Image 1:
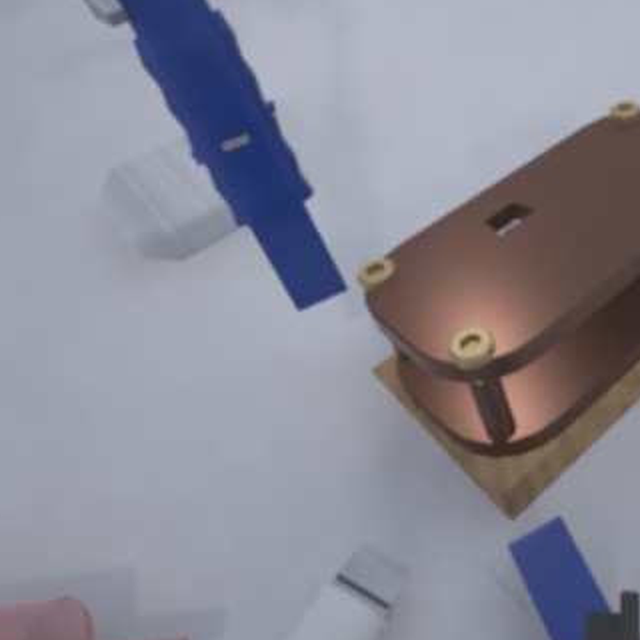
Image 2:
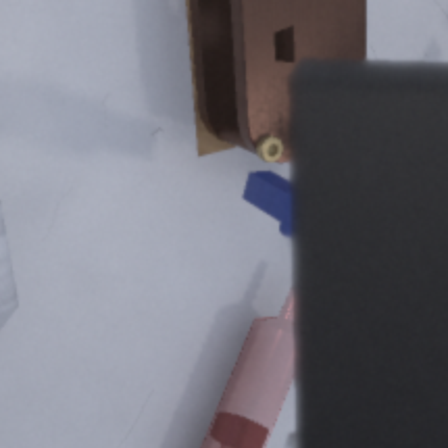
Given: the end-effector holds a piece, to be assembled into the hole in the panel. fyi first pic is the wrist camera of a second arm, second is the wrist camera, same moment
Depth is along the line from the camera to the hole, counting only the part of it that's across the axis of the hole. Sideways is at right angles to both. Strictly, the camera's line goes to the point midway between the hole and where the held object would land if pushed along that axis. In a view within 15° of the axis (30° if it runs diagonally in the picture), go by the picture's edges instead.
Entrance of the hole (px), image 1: [508, 216]
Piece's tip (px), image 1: [322, 292]
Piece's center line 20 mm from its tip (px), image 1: [269, 195]
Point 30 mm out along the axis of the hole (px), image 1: [466, 67]
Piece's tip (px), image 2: [254, 185]
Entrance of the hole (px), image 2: [284, 45]
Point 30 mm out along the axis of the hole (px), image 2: [370, 66]
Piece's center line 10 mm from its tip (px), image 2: [276, 198]
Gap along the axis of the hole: 0.5 mm
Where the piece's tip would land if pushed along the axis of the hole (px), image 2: [253, 185]
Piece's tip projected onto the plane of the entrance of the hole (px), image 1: [323, 294]
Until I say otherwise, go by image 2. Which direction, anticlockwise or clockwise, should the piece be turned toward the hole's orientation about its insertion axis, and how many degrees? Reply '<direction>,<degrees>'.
anticlockwise,20
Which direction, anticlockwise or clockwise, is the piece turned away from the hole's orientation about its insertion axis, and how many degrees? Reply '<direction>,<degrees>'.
clockwise,20
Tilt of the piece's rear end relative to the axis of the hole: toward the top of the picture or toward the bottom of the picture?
Down
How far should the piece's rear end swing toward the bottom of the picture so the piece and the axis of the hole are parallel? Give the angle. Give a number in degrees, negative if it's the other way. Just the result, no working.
-3
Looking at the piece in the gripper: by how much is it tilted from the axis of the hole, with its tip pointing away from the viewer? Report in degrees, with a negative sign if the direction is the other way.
4
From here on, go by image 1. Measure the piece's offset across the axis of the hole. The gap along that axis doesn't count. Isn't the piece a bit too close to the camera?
Yes
